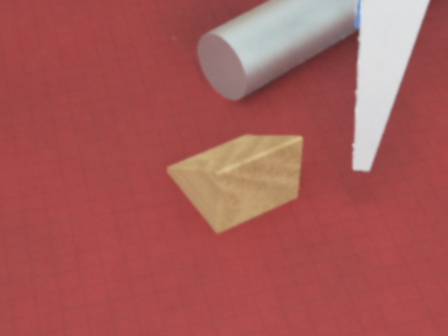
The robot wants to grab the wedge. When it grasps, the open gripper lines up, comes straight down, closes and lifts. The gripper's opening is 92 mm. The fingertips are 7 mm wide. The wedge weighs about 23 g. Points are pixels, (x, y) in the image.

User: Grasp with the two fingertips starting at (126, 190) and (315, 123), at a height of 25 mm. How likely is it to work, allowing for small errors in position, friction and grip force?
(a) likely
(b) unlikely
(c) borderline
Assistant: c
